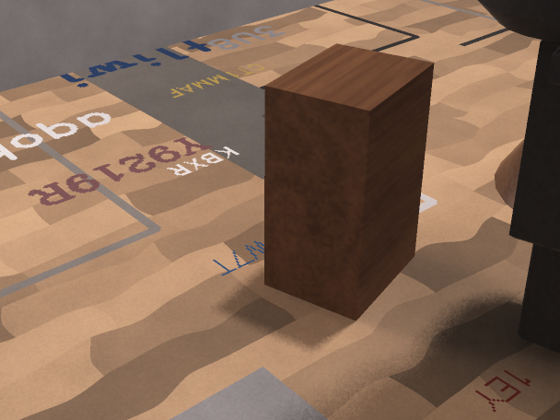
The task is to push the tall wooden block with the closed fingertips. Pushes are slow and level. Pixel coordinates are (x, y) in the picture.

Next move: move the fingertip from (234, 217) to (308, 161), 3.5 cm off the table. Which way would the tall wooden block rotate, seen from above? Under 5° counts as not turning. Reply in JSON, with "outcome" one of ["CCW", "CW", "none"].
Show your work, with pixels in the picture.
In the picture, it goes mostly right.
The center of mass is at (346, 177). Projected to the push's height, it's at (346, 169).
The push's line passes above the center of mass.
Pushing right, above the center of mass, turns it clockwise.
Answer: {"outcome": "CW"}
